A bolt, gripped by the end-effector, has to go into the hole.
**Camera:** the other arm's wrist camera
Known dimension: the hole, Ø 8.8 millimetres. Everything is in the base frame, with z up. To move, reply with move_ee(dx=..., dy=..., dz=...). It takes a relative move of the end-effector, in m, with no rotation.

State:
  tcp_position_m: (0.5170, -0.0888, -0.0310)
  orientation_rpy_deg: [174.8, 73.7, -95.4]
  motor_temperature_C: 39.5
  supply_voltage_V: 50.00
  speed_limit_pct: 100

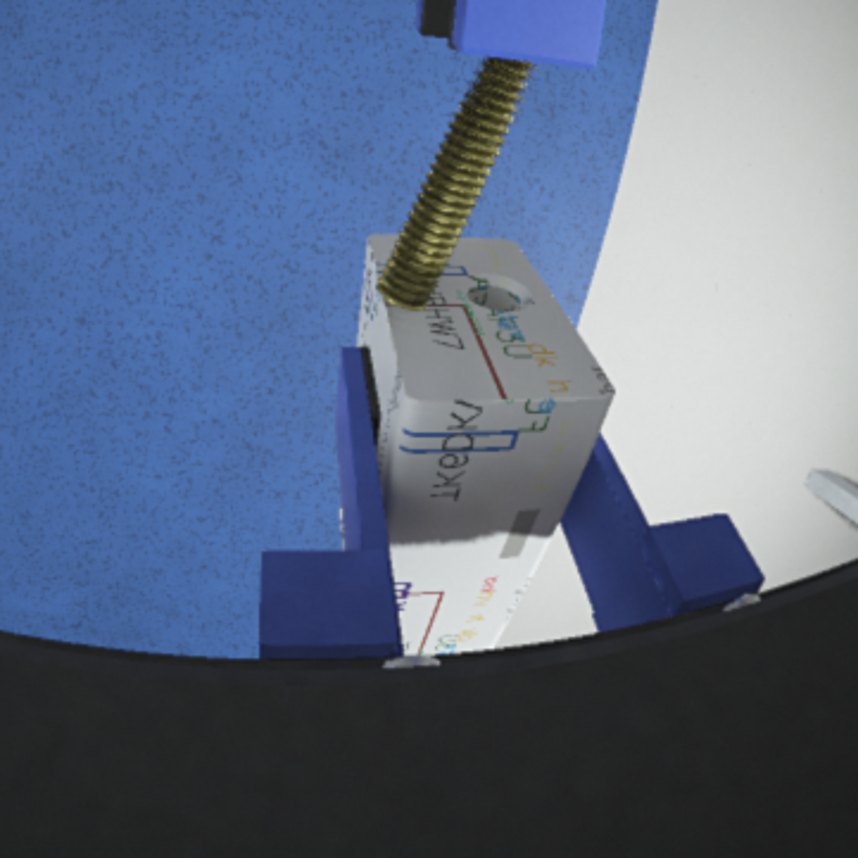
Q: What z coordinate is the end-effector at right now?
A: -0.0310
